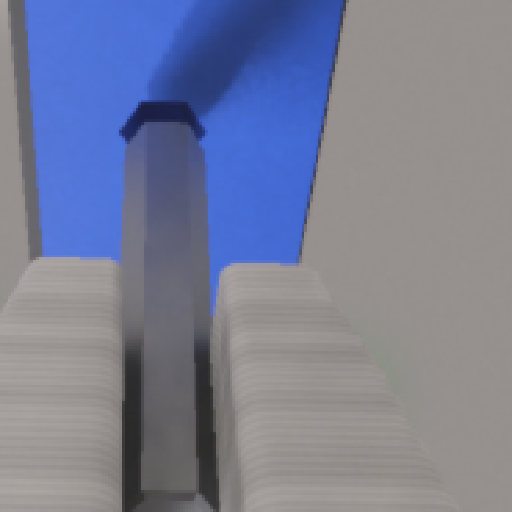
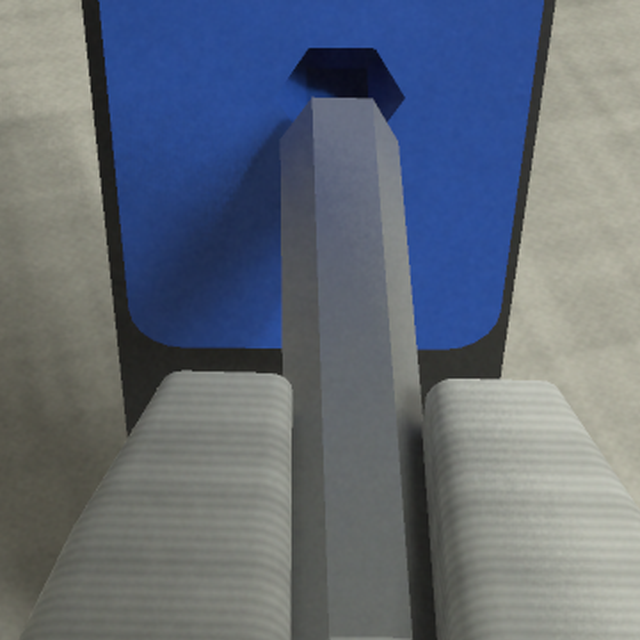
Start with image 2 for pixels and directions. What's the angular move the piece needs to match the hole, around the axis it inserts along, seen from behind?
2 degrees counterclockwise

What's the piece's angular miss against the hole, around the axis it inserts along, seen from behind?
2 degrees clockwise

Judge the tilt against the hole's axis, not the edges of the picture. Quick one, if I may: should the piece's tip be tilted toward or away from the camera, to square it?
Away

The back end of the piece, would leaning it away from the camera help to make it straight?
No

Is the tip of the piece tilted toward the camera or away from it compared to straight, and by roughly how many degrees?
Toward the camera, 2°
